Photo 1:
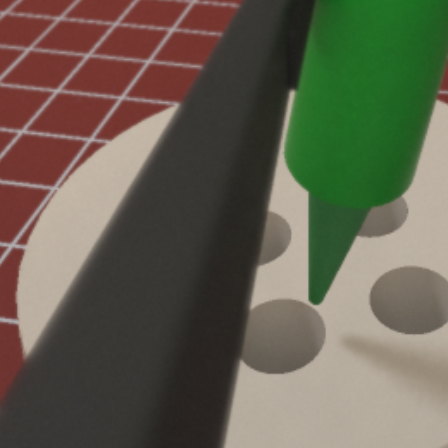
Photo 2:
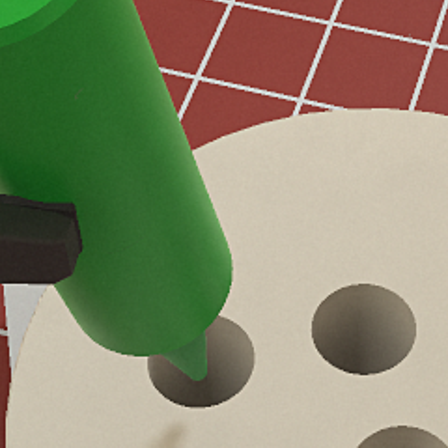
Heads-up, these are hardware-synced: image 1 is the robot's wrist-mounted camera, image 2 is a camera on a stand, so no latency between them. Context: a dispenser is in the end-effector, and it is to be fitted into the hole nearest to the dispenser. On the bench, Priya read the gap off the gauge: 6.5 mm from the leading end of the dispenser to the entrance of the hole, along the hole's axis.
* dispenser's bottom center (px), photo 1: (315, 298)
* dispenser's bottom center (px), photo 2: (198, 371)
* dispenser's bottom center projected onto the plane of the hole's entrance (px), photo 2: (201, 397)

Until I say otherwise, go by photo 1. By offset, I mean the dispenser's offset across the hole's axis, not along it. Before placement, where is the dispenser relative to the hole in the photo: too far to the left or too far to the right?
It's too far to the right.

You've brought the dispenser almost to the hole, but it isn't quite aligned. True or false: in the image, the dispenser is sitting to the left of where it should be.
False
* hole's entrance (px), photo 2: (201, 359)
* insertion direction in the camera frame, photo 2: [-0.02, 0.69, 0.72]

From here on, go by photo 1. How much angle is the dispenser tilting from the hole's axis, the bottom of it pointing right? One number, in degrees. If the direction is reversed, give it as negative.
-10

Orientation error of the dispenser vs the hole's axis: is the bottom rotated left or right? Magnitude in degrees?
left, 10°
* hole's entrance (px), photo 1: (280, 334)

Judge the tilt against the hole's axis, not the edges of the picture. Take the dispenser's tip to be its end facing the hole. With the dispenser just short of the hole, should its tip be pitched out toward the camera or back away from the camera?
Out toward the camera
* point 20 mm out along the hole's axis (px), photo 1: (277, 232)
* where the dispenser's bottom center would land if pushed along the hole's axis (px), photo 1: (316, 329)
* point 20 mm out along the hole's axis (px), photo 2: (191, 274)
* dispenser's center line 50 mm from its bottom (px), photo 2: (108, 193)
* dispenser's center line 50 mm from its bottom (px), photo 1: (378, 39)

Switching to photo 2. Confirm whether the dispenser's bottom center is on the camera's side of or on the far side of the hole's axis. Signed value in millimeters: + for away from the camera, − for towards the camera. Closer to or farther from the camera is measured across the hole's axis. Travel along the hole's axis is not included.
-6

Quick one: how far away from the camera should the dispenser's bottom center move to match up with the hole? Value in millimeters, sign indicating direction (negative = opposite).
6
